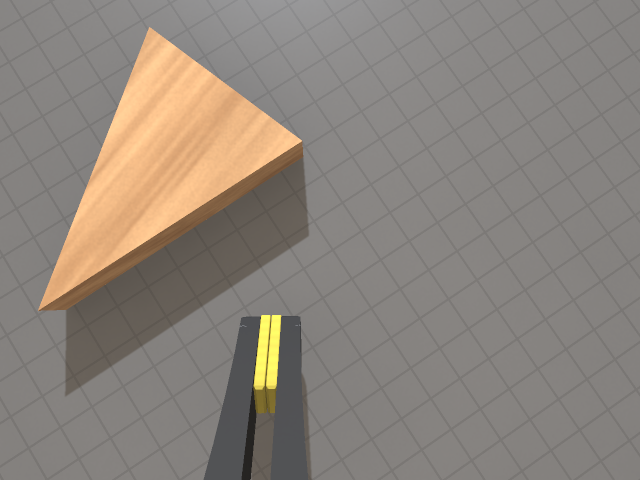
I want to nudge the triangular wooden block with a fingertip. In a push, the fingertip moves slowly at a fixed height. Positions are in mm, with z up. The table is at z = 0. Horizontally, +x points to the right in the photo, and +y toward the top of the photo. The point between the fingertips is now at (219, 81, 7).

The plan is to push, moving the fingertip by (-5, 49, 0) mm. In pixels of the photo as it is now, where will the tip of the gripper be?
(253, 119)

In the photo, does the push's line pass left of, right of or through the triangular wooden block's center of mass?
Right of it

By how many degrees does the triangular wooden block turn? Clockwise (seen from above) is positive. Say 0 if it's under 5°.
-31

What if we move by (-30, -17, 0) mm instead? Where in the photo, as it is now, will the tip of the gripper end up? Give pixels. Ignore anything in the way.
(136, 404)
